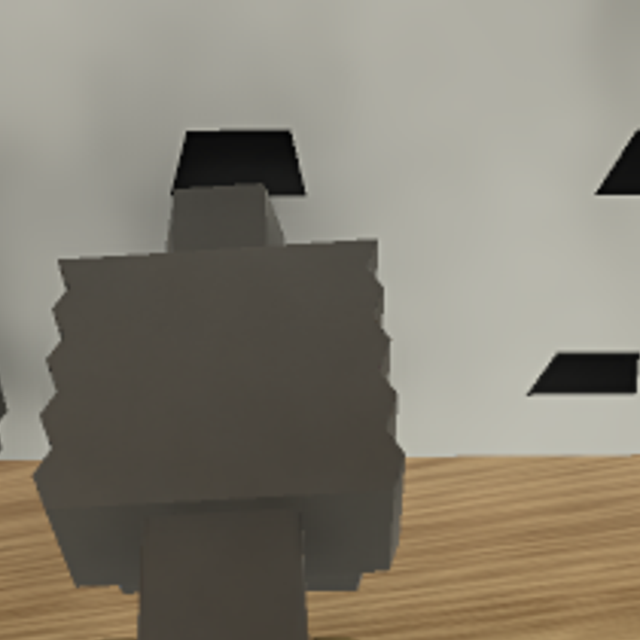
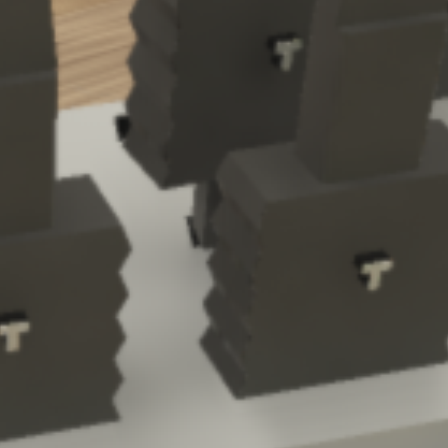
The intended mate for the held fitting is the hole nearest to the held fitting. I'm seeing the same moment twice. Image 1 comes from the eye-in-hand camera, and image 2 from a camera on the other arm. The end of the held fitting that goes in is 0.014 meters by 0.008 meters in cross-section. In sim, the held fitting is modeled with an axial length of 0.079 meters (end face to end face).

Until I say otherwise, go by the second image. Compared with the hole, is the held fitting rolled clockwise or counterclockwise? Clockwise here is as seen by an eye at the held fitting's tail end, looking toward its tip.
Counterclockwise

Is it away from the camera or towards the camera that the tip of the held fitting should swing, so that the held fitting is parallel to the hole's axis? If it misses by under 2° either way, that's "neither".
neither

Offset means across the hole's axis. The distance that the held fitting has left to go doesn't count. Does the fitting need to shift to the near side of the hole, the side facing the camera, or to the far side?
far

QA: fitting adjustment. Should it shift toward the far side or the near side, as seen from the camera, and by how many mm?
Far side, 5.4 mm
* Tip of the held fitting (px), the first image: [222, 211]
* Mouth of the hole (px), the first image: [238, 164]
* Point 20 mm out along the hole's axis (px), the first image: [241, 292]
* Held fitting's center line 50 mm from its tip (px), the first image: [225, 594]
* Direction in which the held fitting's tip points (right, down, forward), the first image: [-0.02, -0.80, 0.60]
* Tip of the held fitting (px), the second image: [231, 230]
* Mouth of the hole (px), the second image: [229, 225]
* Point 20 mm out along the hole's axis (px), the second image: [242, 108]
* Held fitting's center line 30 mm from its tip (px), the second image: [251, 46]
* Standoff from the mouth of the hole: 2.2 mm
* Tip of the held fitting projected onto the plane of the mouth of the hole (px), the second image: [229, 242]
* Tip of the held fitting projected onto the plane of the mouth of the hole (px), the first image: [222, 198]

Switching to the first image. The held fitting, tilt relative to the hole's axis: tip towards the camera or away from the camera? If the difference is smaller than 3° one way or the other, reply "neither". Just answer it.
neither

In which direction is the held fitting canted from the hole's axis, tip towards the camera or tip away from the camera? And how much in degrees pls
0°
